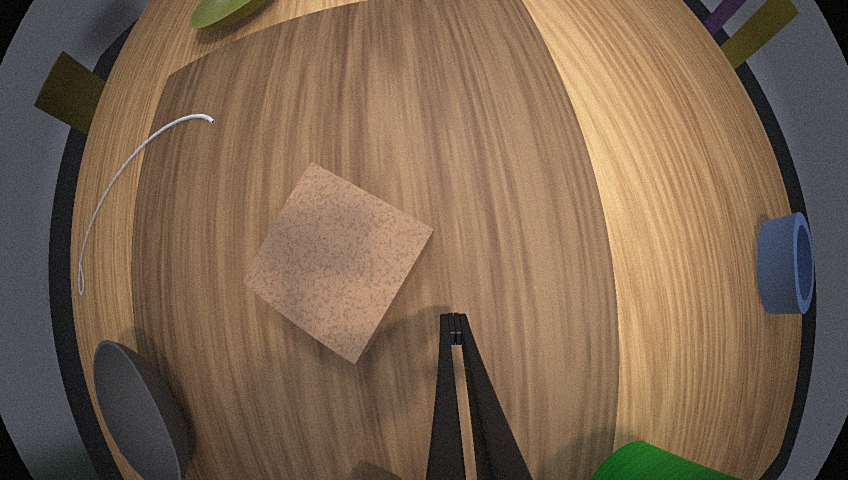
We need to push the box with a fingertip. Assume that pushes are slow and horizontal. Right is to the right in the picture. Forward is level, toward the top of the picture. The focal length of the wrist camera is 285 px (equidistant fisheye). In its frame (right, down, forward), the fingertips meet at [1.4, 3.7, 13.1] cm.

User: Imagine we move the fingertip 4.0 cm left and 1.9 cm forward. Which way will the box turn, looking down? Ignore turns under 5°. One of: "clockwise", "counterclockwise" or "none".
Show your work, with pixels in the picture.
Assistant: The push goes from [452, 318] to [368, 277].
In the picture, it goes mostly left.
The center of mass is at [338, 260].
The push's line passes through the center of mass.
Pushing left, through the center of mass, slides it with almost no turn.
Answer: none
